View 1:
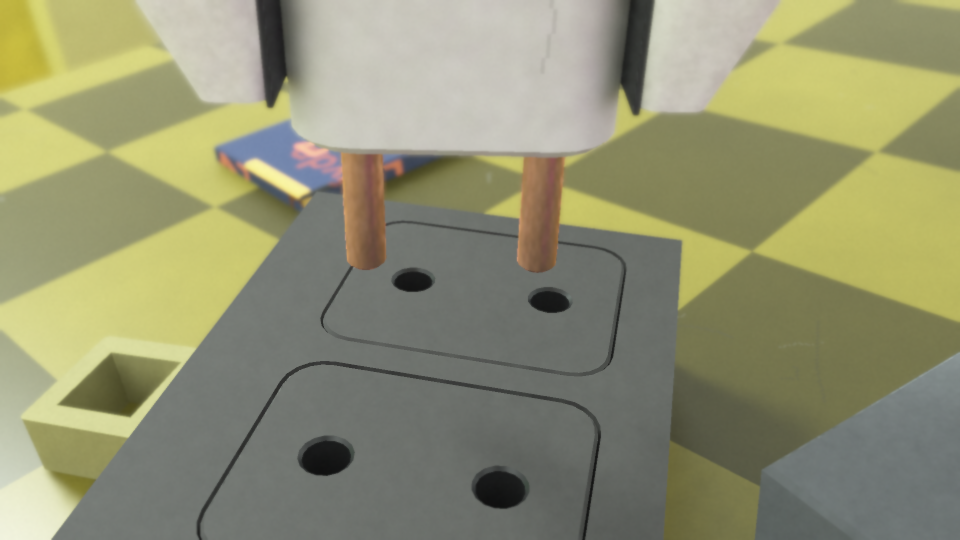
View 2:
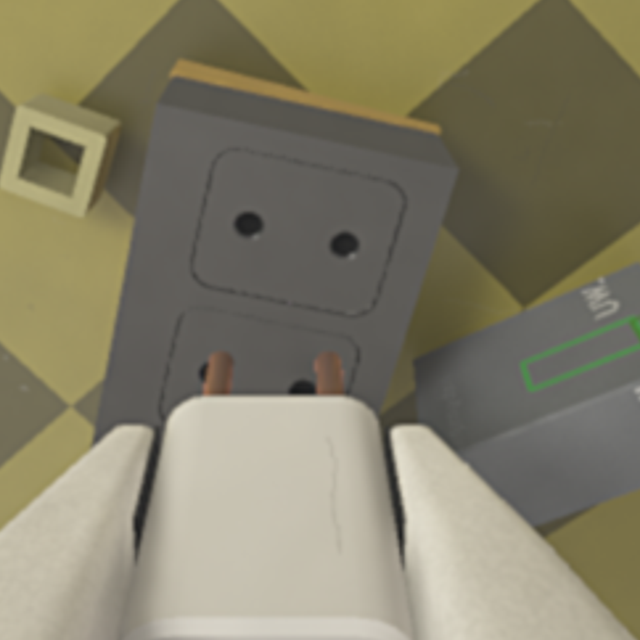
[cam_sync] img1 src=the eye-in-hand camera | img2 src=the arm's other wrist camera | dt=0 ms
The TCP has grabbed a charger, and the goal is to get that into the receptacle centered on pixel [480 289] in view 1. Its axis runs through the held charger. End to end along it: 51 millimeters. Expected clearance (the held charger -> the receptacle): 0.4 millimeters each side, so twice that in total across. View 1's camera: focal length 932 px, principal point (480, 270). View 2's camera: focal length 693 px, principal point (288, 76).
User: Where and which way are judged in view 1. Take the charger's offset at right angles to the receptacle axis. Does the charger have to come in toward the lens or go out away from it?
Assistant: out
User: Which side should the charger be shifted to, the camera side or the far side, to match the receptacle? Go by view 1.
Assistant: The far side, 16 mm.
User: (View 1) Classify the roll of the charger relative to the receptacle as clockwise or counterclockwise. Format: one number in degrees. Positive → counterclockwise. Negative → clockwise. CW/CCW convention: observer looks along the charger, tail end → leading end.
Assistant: 13
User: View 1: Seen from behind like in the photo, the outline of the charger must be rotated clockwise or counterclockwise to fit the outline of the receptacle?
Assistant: clockwise
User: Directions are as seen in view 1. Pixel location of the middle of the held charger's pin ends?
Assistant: (451, 263)
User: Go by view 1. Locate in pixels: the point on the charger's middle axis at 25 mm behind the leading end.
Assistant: (455, 47)
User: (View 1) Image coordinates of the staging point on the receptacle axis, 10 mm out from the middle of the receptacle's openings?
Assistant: (483, 226)
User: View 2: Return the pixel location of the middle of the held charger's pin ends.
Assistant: (275, 359)
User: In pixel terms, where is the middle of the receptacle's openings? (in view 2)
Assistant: (296, 235)
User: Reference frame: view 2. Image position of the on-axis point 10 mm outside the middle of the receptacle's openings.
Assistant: (297, 263)
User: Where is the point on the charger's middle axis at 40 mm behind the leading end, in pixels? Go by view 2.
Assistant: (269, 575)
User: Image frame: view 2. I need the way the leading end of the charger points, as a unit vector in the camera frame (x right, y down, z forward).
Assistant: [0.00, -0.27, 0.96]
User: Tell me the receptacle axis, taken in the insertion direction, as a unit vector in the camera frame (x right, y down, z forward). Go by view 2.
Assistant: [0.00, -0.27, 0.96]
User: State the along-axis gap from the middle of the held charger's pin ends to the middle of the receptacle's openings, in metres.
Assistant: 0.015 m
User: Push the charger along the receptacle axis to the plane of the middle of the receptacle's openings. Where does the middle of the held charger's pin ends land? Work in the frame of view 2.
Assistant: (276, 309)
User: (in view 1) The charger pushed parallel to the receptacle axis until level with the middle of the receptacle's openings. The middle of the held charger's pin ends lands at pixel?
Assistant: (450, 366)
